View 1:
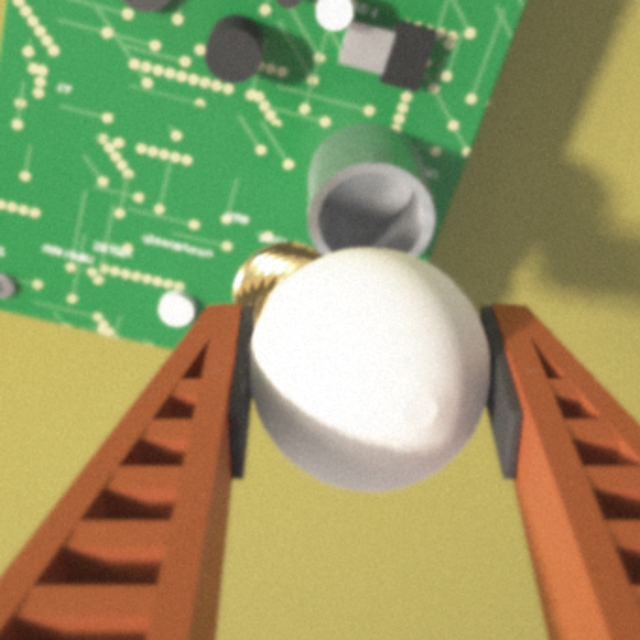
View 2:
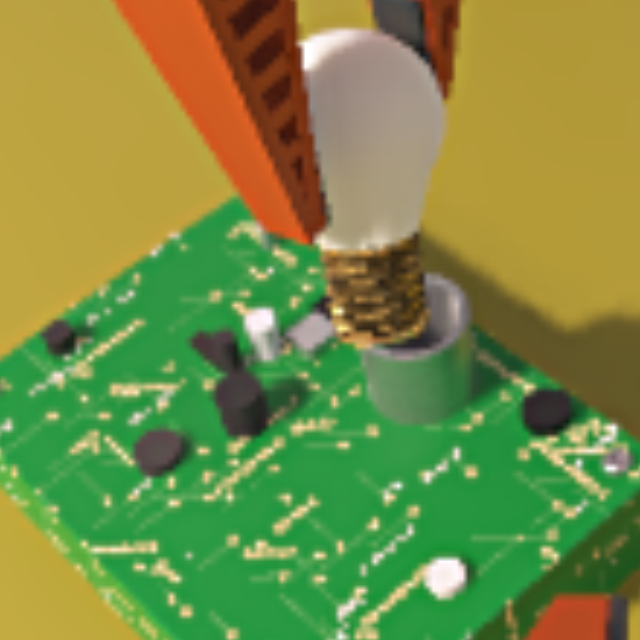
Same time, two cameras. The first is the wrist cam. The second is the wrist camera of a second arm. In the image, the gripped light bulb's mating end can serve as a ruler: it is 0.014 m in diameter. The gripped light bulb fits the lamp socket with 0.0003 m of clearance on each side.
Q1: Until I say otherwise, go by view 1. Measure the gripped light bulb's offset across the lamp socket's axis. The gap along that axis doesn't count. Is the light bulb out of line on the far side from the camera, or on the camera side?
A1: On the far side from the camera, 4 mm.

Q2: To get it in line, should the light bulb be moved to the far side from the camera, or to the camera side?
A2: To the camera side, 4 mm.

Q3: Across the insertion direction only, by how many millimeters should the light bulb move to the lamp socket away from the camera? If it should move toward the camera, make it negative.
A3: -4 mm

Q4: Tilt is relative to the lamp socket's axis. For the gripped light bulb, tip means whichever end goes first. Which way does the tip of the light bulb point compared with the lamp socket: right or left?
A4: Left

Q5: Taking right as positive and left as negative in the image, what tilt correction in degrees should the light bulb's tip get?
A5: 20°

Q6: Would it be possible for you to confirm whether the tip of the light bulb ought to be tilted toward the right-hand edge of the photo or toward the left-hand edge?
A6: It ought to be tilted toward the right-hand edge.

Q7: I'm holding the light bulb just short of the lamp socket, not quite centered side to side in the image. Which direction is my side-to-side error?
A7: Leftward.

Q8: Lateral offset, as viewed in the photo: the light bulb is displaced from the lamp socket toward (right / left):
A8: Left

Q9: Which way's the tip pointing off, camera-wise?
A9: Away from the camera.

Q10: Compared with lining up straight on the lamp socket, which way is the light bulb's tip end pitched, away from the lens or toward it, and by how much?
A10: Away from the lens, 14°
